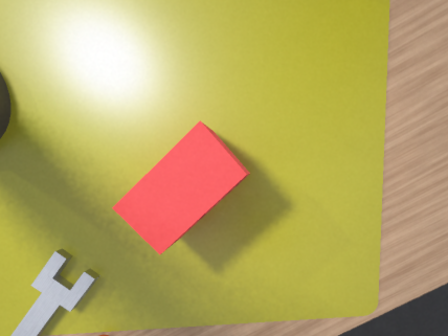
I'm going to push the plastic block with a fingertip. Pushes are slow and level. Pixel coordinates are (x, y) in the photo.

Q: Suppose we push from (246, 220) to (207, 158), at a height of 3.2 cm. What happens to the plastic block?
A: It slides, and turns counterclockwise by about 45° (seen from above).
